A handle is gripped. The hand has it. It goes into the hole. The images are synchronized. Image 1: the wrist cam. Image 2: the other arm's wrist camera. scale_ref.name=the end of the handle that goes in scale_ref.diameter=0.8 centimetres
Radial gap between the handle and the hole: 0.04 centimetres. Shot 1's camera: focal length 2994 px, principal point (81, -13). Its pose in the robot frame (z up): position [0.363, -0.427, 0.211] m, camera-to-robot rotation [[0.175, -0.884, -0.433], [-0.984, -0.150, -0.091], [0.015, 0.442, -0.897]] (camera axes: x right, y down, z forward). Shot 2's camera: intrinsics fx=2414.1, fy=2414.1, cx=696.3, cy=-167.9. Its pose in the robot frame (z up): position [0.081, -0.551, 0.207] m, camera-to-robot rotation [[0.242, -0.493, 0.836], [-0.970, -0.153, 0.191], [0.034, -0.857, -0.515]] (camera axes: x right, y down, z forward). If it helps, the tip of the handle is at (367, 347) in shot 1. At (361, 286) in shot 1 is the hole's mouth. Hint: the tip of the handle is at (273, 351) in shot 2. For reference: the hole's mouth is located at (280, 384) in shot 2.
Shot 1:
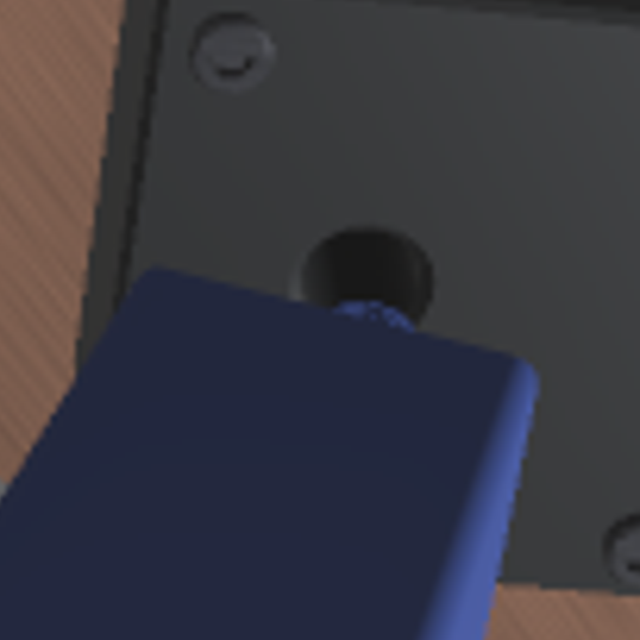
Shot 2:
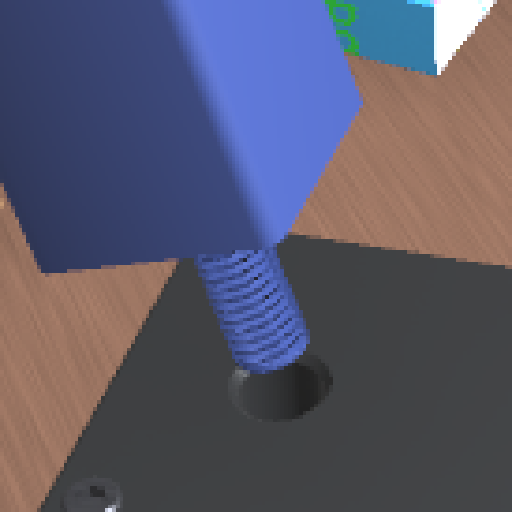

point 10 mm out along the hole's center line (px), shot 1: (375, 363)
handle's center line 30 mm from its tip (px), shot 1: (272, 560)
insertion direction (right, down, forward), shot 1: [-0.02, -0.44, 0.90]
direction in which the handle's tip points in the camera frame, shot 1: [0.28, -0.33, 0.90]
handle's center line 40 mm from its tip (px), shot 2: (138, 17)
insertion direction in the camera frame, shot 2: [-0.03, 0.86, 0.51]
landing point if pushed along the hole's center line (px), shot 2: (276, 393)
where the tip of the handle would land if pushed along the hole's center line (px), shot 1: (359, 303)

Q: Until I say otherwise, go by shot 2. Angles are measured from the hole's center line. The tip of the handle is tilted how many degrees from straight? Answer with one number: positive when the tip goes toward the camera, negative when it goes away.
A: +11°

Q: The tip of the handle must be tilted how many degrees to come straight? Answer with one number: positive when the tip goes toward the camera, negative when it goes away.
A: -11°

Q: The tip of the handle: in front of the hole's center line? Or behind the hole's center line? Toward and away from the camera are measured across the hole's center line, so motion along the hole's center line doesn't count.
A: in front

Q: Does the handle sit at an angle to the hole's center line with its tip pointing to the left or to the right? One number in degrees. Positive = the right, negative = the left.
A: 15

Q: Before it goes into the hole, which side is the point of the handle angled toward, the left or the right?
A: It's angled toward the right.

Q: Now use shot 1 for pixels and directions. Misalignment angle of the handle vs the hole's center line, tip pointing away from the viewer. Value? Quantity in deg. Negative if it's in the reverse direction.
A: 9

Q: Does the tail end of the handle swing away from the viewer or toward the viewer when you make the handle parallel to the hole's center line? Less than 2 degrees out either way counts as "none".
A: away

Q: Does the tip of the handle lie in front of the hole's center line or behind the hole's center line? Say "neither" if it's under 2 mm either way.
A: neither
